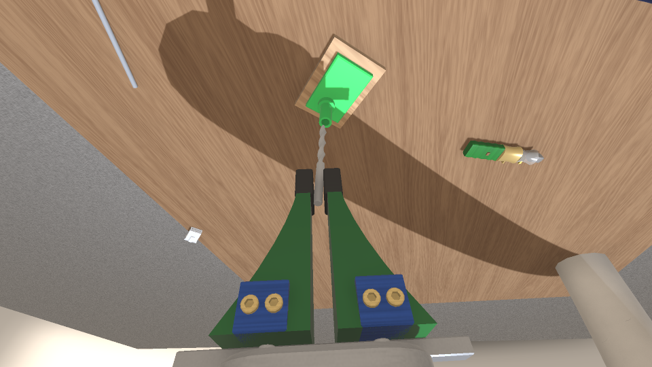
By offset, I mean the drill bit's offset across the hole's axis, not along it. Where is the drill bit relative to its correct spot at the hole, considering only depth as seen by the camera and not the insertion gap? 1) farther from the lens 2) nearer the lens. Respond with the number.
1
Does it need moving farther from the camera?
No.
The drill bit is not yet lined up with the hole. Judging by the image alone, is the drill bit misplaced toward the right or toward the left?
Toward the left
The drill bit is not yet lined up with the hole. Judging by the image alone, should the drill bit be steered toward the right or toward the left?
Toward the right
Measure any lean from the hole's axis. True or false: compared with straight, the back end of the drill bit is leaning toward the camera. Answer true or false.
true
